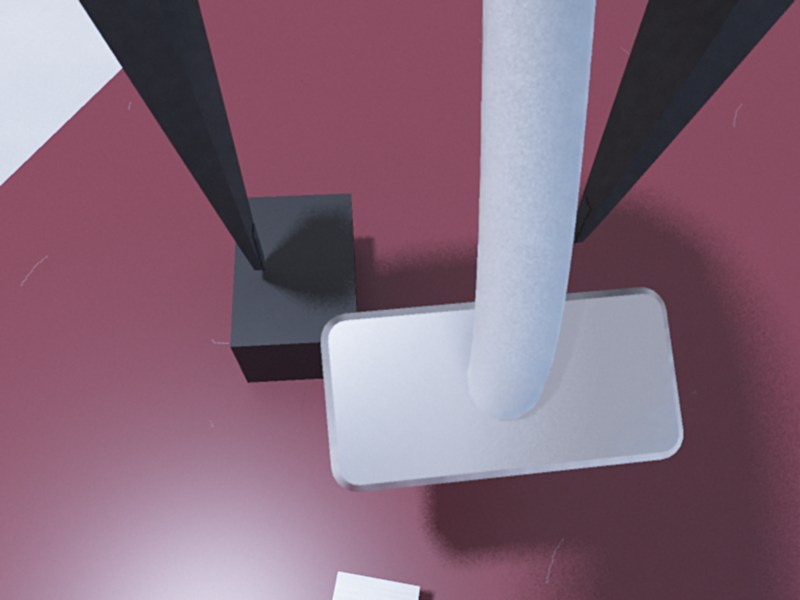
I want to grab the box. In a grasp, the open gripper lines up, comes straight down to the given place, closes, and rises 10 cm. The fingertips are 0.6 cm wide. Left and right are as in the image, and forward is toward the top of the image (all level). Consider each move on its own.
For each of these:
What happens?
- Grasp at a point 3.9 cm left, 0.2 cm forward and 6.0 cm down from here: A finger hits the table on the way in.
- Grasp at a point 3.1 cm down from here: A finger hits the box on the way in.
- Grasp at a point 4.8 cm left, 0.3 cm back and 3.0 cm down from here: It's held firmly, and lifts cleanly.
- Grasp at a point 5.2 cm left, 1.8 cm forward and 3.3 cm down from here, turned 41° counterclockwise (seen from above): It slips out as the fingers close.
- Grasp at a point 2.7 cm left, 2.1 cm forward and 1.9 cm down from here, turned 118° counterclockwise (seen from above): It slips out as the fingers close.
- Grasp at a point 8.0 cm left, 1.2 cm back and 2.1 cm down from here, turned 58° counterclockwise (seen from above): A finger catches its edge, and pushes it aside.
